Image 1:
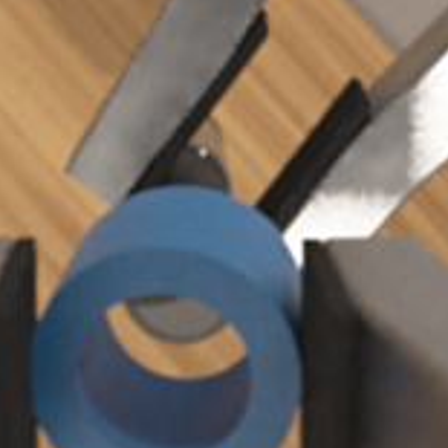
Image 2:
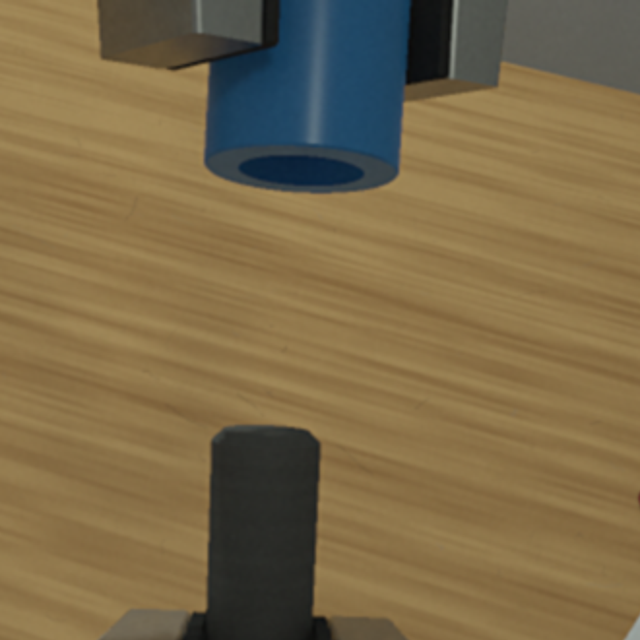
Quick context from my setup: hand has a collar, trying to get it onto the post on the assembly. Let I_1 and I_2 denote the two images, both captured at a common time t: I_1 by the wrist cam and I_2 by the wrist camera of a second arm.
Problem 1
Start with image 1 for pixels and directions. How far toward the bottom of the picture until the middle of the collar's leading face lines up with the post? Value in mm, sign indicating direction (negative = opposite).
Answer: +5.1
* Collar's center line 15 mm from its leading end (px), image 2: [308, 43]
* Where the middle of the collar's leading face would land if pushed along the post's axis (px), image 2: [290, 434]
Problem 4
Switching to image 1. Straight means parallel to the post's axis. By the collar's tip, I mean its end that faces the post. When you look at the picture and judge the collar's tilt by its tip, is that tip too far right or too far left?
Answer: The tip is too far right.
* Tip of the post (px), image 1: [181, 287]
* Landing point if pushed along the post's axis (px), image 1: [182, 242]
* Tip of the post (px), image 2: [266, 429]
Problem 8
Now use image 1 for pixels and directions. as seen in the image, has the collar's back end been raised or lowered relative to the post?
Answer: it's been lowered.
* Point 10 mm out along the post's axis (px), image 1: [182, 306]
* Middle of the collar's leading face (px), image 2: [301, 171]
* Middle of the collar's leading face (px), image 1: [184, 303]
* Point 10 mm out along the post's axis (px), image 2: [269, 350]
